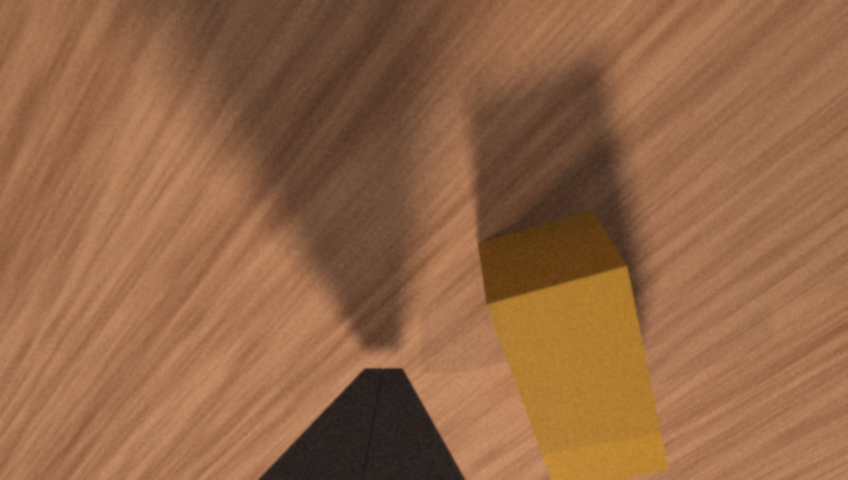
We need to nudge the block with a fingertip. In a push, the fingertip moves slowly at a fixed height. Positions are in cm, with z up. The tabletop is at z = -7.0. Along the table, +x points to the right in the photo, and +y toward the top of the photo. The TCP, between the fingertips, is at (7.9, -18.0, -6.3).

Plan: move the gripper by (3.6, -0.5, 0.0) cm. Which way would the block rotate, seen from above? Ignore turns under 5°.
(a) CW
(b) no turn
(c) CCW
c

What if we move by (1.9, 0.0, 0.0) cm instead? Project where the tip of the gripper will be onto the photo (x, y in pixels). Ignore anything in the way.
(485, 395)

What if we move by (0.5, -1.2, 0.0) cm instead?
(411, 436)

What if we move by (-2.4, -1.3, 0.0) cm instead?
(270, 437)
